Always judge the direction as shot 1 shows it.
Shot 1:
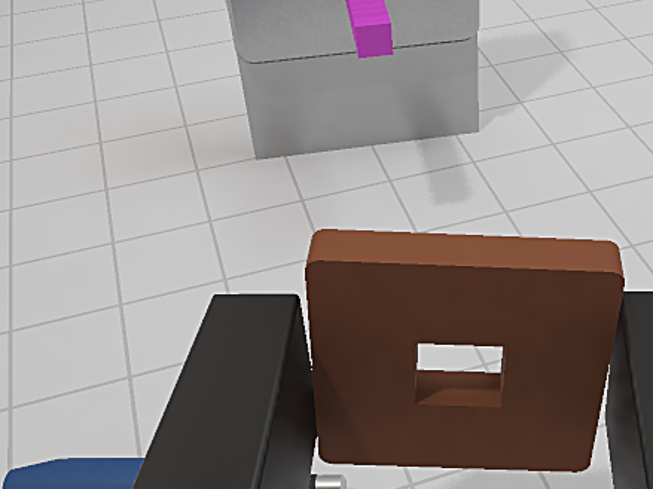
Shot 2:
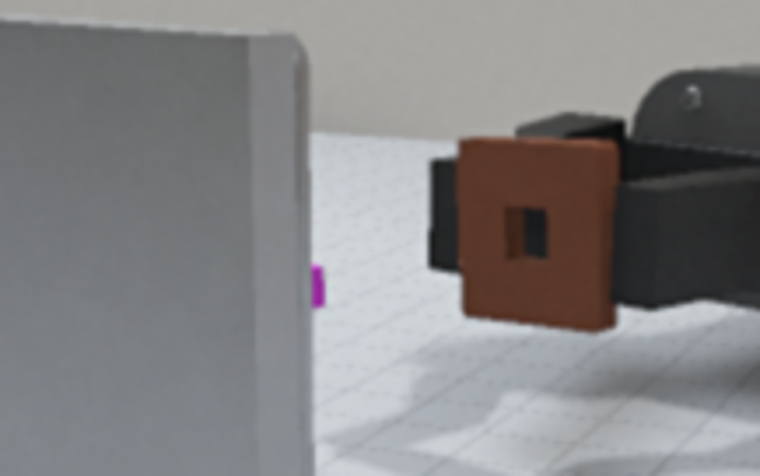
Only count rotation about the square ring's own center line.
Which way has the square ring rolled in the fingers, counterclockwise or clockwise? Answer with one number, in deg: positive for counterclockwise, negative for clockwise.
-4

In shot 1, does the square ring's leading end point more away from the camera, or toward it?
away

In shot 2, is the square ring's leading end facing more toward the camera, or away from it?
toward
